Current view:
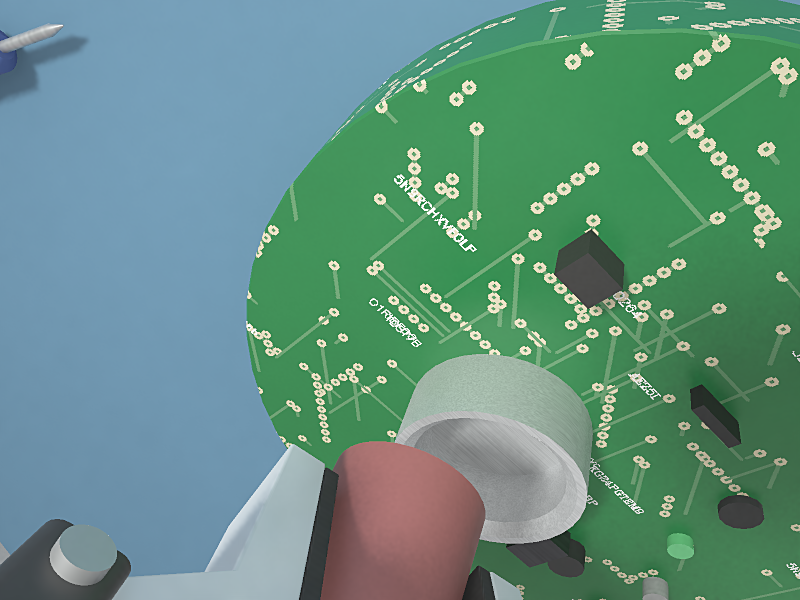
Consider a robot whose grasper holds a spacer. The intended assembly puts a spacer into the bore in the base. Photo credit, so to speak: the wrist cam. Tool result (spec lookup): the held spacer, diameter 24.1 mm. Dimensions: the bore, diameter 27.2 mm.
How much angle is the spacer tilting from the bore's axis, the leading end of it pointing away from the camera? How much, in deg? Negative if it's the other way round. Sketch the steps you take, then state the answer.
If it were straight, the spacer would be seen about 55° from end-on
It's seen about 59° from end-on
Its rear end leans 59 - 55 = 4° further from the camera, so its leading end points nearer to the camera
Final answer: -4

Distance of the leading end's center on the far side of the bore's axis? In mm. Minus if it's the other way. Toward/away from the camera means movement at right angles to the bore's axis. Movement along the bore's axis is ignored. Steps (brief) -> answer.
Leading end at (408, 494), bore at (485, 482)
Gap along the axis ≈ 13.4 mm
Pushed straight in, it lands at (429, 430)
Its miss has a component of 33.1 px nearer to the camera
Scale that way ≈ 3.75 px/mm
Offset = 33.1 / 3.75 = 8.8 mm
Final answer: -8.8

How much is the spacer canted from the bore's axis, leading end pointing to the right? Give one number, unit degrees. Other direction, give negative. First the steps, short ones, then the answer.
Leading end at (408, 494)
10 mm back along its center line: (385, 552)
If it were straight, that would be at (389, 551)
The difference has a component of 3.7 px to the left
At about 7.06 px/mm, that's 3.7 / 7.06 = 0.5 mm
Its rear end leans asin(0.5 / 10) = 3° that way, so its leading end points to the right
Final answer: 3
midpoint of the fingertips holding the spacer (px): (376, 559)
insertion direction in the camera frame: [0.28, -0.59, 0.76]
